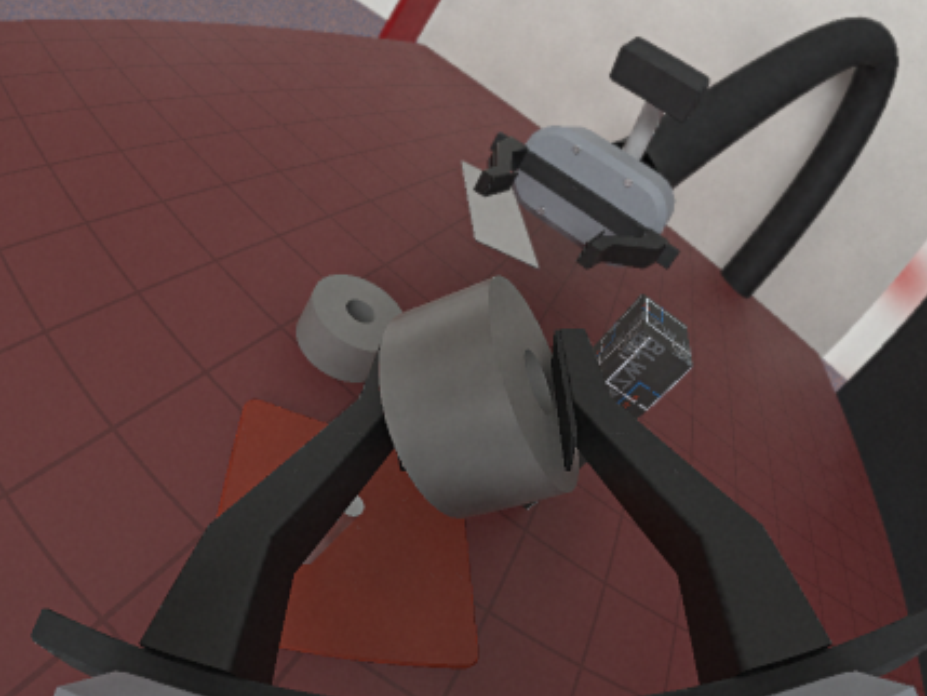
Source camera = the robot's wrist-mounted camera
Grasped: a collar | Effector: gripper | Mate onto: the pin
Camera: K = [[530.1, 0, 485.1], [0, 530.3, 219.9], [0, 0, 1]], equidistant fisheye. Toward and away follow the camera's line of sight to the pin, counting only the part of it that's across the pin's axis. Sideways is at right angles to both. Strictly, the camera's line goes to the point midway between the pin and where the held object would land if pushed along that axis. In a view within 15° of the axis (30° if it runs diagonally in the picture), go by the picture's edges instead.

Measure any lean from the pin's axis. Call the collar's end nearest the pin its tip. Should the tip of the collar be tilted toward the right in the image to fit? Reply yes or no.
yes

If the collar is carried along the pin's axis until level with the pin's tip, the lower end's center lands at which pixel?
(357, 505)

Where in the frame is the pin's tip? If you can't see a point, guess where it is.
(350, 503)

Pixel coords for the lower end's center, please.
(439, 414)

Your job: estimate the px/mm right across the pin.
4.1

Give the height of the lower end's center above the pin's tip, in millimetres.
42.4 mm

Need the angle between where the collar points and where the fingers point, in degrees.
89 degrees

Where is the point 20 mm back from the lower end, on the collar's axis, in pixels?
(536, 383)

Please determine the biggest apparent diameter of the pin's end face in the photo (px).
28 px

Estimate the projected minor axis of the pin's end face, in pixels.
22 px

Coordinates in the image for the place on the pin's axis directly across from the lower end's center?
(431, 411)

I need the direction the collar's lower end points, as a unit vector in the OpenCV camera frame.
[-0.90, 0.38, 0.22]
